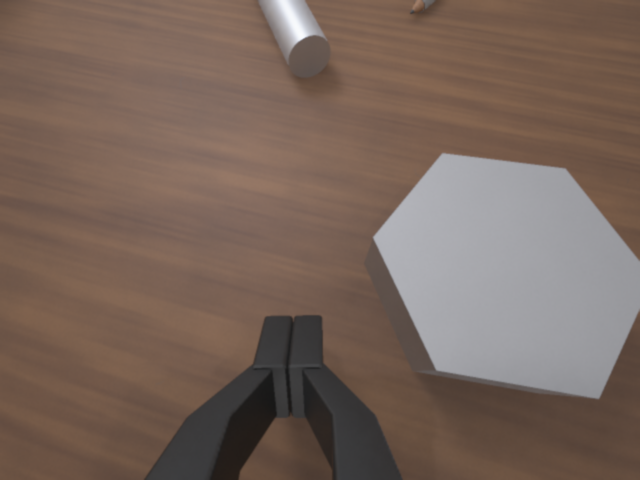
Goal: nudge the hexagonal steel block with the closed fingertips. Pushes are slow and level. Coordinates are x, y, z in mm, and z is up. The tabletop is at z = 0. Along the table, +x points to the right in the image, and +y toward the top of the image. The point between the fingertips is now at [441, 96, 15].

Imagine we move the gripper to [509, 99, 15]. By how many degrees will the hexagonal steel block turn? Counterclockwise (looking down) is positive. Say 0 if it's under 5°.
27

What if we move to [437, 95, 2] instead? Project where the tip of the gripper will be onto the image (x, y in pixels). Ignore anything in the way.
[287, 344]

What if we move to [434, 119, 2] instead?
[283, 281]

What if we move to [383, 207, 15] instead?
[179, 94]

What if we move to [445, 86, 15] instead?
[305, 369]

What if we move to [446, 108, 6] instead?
[312, 307]
